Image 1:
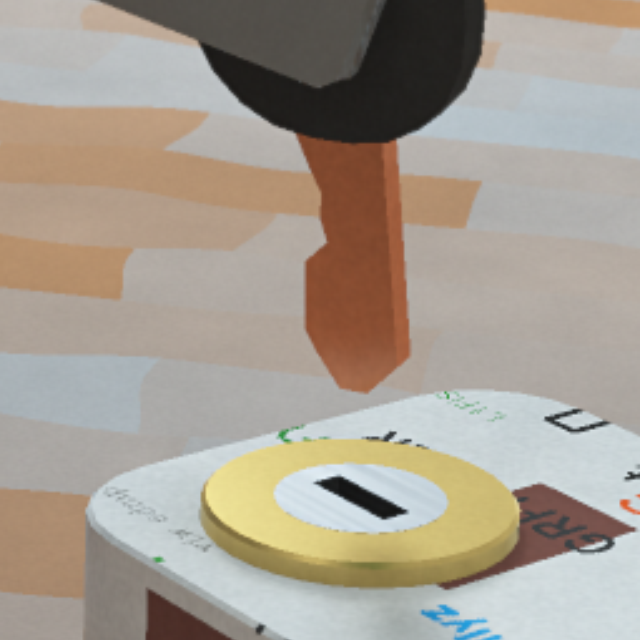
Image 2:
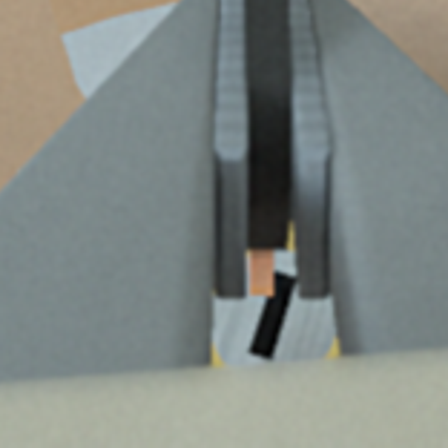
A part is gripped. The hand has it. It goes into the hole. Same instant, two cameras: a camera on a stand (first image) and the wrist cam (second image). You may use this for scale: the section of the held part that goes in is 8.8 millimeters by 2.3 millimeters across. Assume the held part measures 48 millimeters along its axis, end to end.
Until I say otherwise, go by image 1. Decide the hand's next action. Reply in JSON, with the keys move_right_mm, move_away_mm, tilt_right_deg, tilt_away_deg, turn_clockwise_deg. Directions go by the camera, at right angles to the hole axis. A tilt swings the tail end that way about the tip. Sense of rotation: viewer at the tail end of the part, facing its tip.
{"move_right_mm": 0.6, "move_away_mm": -0.7, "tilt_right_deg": 7, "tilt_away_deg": 6, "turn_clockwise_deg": 21}
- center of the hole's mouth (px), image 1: [361, 497]
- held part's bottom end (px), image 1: [360, 385]
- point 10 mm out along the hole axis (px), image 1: [367, 388]
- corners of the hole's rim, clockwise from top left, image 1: [312, 483], [339, 475], [410, 512], [383, 520]
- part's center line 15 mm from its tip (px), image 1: [347, 221]
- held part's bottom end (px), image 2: [259, 275]
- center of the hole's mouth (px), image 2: [273, 314]
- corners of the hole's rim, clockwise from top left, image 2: [274, 269], [298, 277], [272, 362], [247, 353]
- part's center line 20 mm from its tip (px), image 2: [262, 173]
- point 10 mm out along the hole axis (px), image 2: [262, 266]
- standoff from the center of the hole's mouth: 10 mm
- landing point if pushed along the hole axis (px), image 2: [271, 322]
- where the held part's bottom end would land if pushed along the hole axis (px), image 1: [353, 494]
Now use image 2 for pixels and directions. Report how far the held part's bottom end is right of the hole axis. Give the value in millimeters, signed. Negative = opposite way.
0
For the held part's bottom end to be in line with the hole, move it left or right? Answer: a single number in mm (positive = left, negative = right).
0
